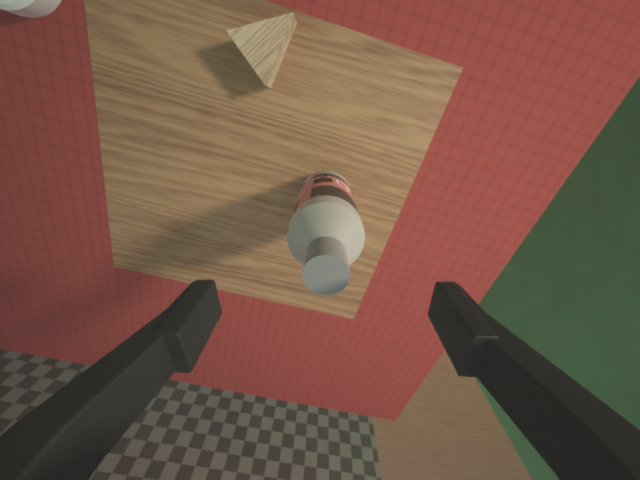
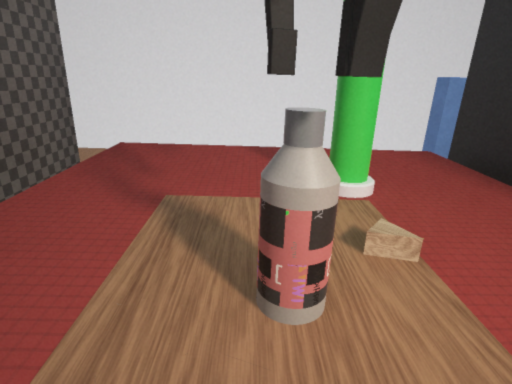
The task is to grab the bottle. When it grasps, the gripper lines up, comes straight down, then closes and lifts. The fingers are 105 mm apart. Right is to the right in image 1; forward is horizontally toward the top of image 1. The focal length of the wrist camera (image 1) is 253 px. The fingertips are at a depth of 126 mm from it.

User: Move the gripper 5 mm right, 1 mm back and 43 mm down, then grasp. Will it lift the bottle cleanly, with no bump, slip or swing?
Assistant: Yes
